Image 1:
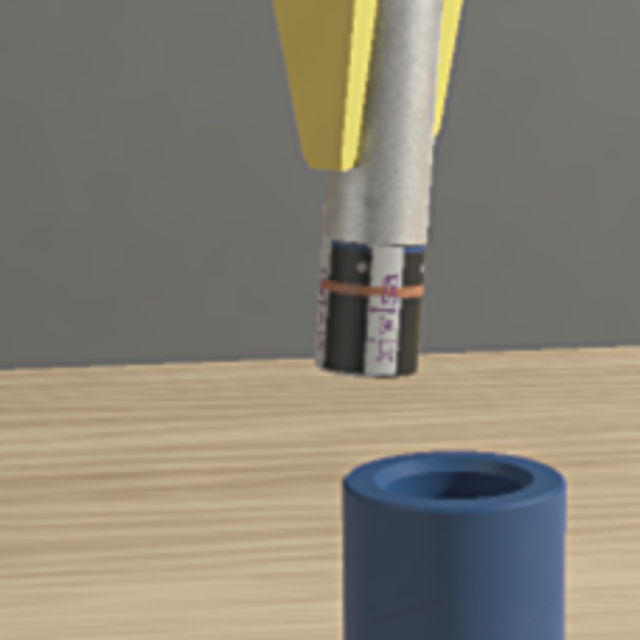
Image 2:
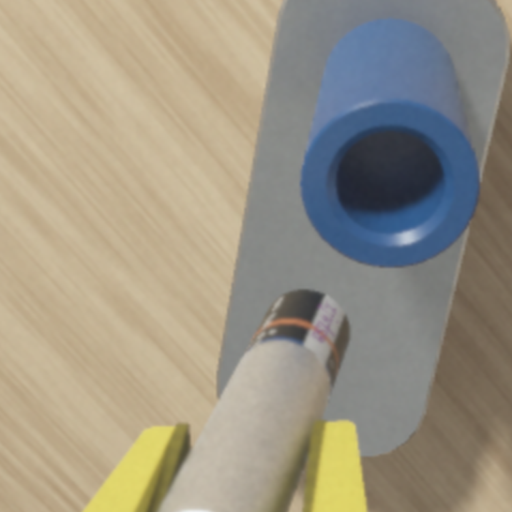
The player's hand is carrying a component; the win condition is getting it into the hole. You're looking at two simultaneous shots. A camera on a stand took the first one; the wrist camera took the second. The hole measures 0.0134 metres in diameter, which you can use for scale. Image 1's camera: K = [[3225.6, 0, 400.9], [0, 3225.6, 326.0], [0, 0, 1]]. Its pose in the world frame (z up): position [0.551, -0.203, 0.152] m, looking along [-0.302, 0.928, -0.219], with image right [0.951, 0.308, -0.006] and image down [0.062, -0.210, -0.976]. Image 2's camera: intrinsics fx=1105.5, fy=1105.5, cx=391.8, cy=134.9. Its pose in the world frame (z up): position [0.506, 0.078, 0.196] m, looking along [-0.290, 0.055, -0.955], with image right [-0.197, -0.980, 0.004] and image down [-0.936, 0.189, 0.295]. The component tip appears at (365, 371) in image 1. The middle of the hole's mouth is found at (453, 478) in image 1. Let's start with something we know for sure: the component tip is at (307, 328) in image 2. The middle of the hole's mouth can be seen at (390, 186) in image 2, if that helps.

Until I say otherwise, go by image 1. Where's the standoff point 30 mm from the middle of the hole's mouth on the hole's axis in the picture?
(453, 174)
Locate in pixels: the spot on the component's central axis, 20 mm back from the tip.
(378, 176)
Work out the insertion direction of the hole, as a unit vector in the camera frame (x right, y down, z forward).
[0.01, 0.98, 0.22]
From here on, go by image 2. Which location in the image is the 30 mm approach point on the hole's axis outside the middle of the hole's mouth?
(391, 293)
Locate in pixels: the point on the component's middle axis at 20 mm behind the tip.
(268, 416)
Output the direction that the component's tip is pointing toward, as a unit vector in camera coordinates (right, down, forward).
[0.13, -0.28, 0.95]
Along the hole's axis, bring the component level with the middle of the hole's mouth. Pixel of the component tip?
(311, 303)
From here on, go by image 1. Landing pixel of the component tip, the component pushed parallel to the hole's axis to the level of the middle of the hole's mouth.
(366, 436)
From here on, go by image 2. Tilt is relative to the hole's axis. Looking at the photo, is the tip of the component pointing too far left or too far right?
It's pointing too far right.
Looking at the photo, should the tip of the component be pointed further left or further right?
It should be pointed further left.
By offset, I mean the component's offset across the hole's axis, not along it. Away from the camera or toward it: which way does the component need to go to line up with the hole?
toward
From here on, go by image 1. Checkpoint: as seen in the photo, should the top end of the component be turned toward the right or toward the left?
left
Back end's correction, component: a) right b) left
b
